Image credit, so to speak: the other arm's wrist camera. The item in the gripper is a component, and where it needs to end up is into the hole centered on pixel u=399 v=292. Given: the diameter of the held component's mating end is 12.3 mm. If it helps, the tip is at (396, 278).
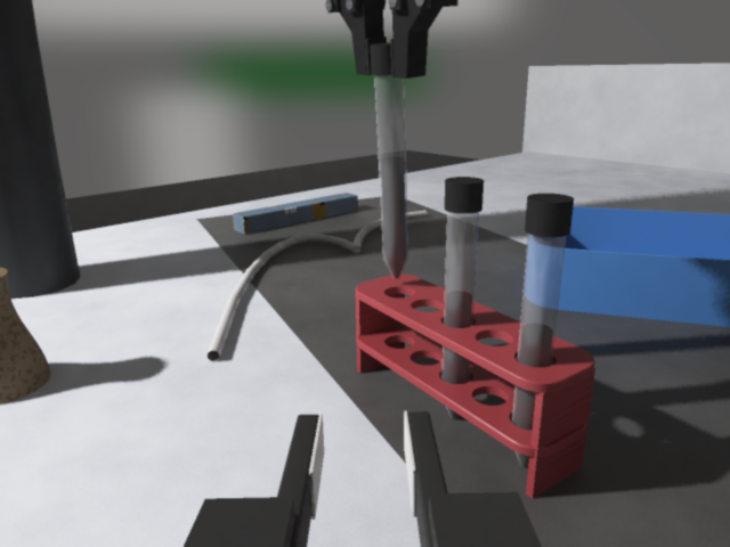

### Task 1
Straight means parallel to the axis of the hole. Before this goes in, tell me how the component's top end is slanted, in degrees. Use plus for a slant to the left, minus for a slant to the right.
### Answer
+2°
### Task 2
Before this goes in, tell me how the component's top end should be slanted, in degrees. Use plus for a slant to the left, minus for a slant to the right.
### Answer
-2°
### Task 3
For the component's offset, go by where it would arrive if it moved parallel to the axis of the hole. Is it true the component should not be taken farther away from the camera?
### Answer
Yes
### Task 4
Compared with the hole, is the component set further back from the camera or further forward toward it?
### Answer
Further back
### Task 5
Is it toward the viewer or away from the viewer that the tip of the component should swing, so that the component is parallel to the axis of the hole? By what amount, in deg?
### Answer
Toward, 6°
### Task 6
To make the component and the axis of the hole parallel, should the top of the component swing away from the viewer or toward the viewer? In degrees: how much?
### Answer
Away, 6°
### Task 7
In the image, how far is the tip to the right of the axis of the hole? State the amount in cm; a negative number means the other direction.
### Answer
-0.1
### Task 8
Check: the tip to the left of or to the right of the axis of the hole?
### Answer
Left
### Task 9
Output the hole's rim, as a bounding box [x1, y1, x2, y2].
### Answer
[384, 286, 414, 298]
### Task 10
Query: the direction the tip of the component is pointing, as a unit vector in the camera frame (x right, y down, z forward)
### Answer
[0.06, 0.90, 0.43]
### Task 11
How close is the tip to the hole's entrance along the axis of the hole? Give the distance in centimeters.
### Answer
0.3 cm
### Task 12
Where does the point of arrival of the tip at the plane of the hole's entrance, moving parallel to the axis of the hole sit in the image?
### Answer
(396, 284)
